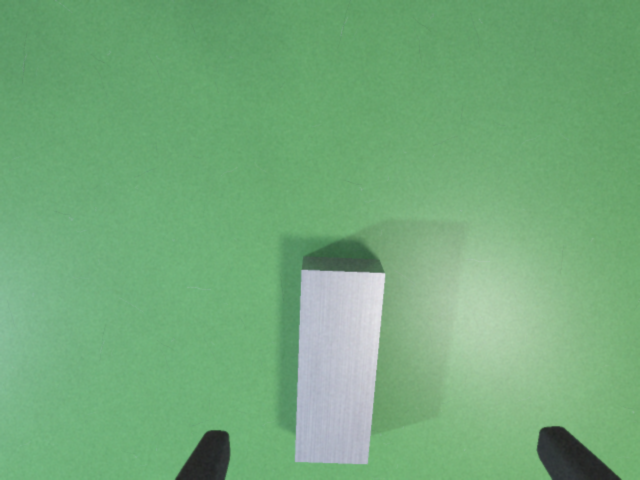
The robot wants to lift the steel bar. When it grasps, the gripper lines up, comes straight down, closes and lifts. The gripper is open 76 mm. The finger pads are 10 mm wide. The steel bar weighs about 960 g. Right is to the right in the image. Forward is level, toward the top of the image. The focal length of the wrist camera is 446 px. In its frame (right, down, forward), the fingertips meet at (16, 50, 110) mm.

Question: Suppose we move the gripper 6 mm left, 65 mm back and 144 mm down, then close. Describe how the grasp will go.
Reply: It's held firmly, and lifts cleanly.
